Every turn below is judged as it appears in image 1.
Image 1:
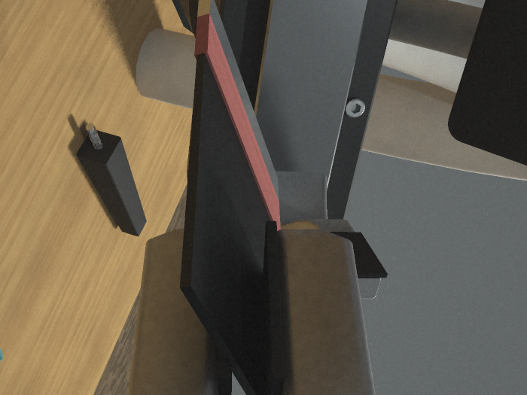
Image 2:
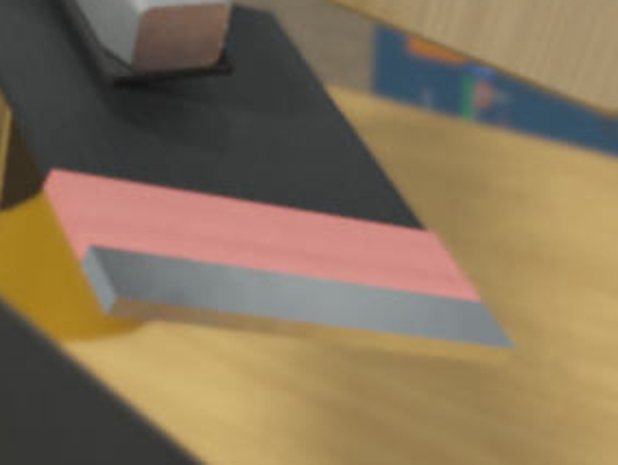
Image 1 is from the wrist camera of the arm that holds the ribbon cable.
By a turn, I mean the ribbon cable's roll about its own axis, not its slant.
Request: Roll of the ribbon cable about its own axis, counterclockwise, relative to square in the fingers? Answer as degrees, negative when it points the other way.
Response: 17
